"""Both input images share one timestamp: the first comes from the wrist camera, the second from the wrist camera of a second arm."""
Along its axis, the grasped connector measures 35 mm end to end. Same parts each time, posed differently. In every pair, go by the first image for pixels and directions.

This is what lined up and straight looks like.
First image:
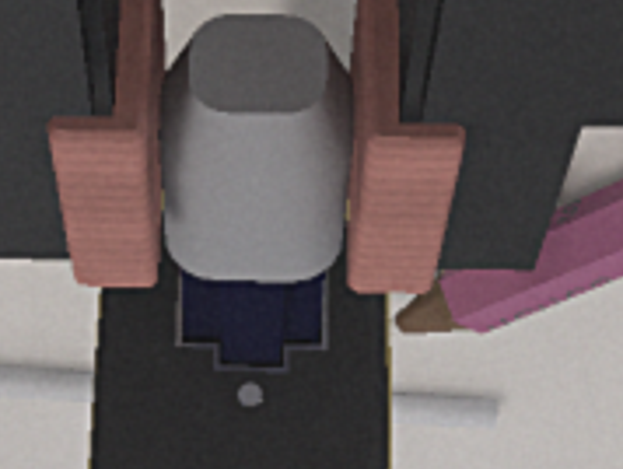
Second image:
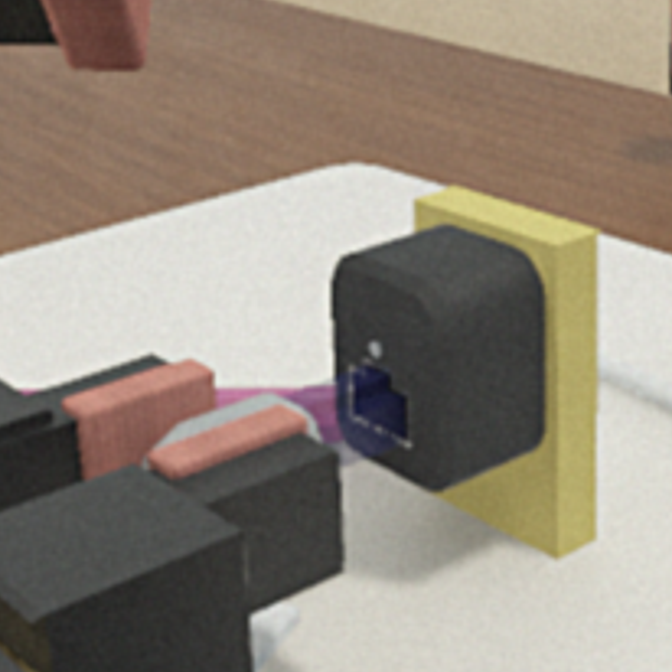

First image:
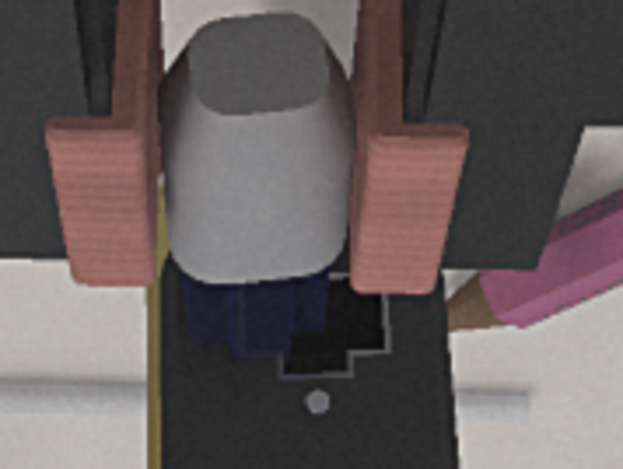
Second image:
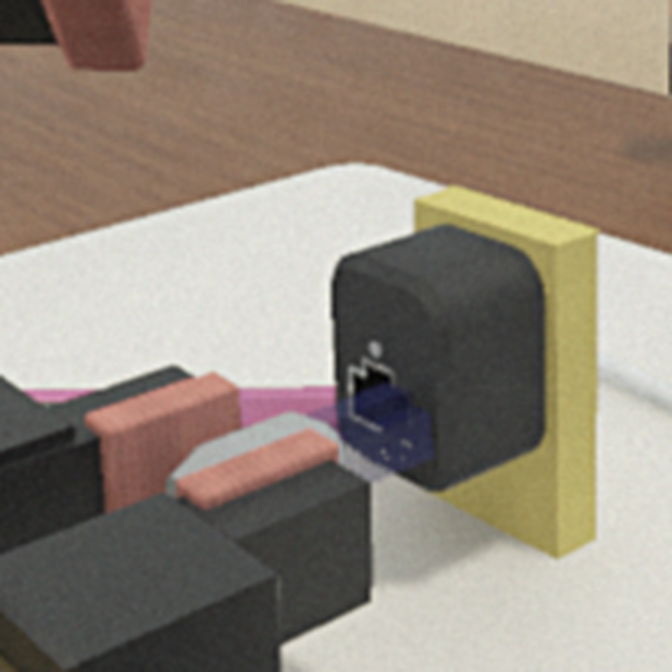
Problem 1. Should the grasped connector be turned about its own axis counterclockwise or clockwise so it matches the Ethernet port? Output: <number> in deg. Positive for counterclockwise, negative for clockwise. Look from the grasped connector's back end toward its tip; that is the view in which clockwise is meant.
-6
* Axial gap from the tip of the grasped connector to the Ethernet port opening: 0 mm

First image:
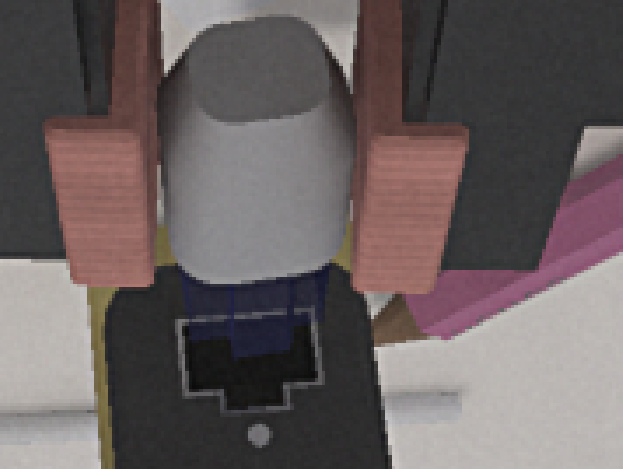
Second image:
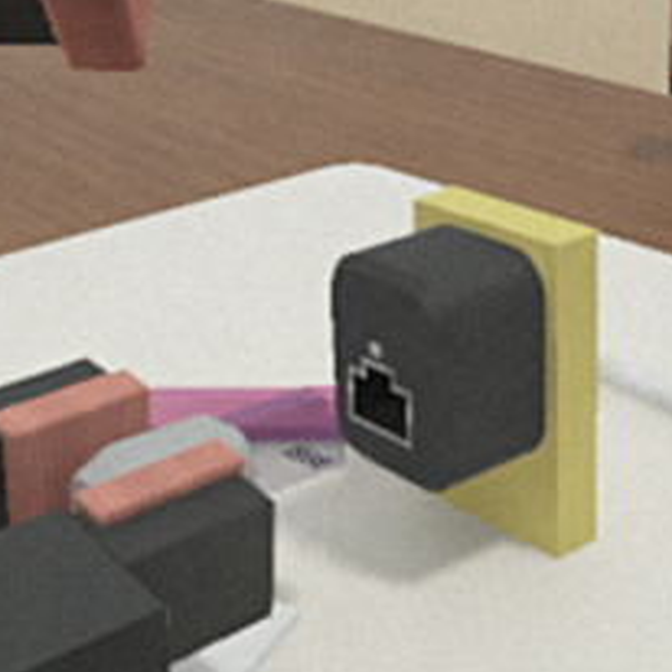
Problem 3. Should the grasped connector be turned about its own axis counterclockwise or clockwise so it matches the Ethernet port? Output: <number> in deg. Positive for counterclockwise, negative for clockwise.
-4
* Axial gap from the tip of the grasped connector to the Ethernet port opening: 11 mm

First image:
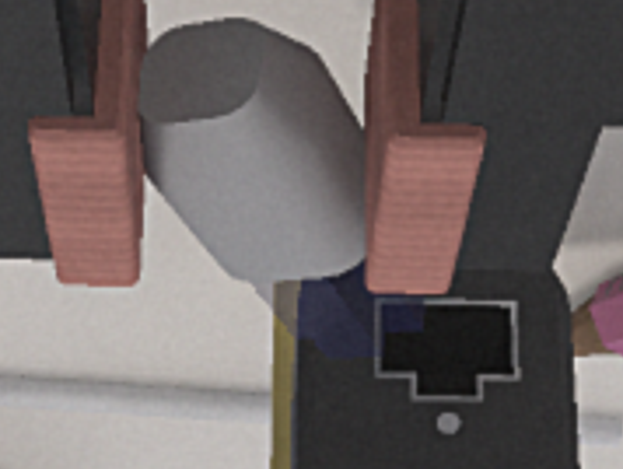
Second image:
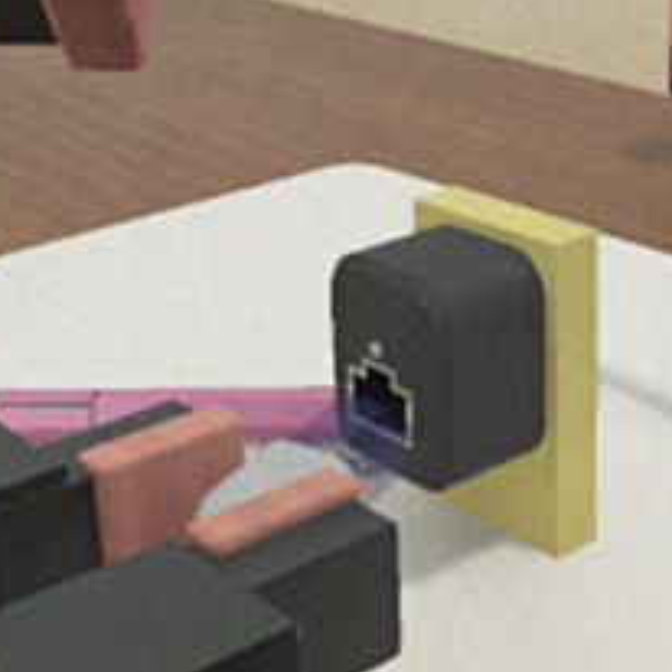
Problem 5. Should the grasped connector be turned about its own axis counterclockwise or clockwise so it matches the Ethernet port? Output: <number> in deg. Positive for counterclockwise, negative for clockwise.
6
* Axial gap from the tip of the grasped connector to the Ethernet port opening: 9 mm
